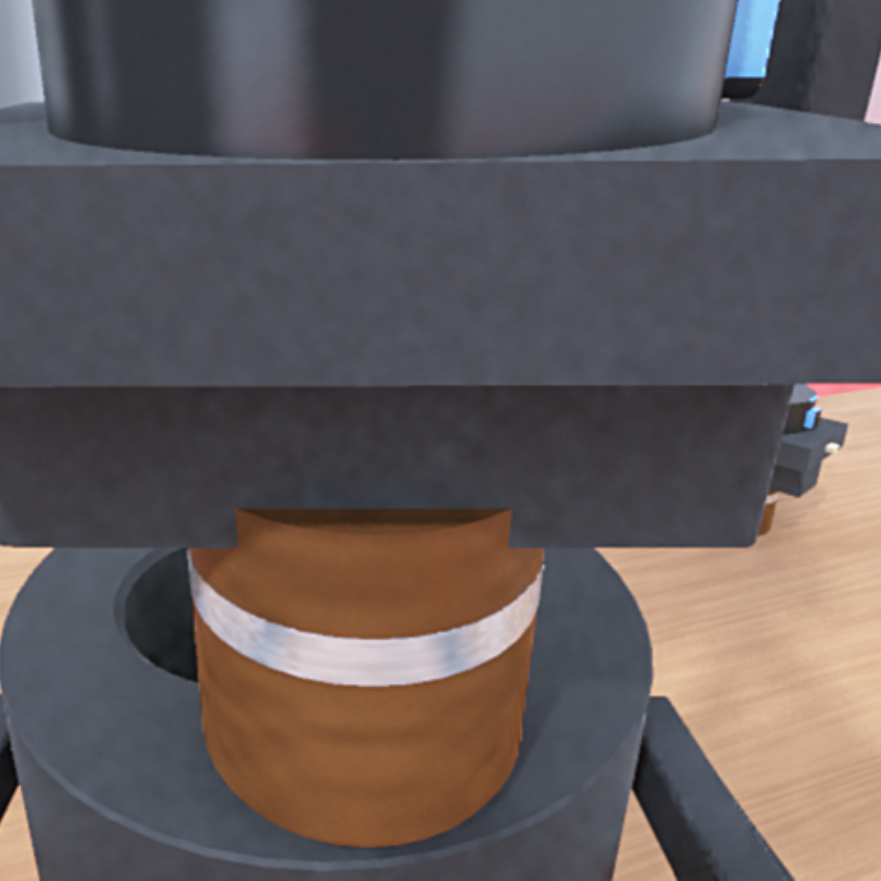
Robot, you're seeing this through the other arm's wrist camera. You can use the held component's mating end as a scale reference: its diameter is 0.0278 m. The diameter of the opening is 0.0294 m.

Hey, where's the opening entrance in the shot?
[254, 592]
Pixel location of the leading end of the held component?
[359, 720]
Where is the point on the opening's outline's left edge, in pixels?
[124, 594]
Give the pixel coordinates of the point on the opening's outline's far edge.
[259, 524]
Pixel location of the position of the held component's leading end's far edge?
[350, 628]
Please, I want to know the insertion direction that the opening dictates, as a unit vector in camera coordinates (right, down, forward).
[0.01, 0.91, 0.42]
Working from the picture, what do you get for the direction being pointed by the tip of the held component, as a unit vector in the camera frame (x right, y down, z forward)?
[0.01, 0.91, 0.42]
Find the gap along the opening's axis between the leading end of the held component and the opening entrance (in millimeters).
1.0 mm
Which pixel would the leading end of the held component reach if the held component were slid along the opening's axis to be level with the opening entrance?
[359, 729]
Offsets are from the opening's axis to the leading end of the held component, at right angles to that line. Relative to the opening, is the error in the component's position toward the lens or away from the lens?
Toward the lens
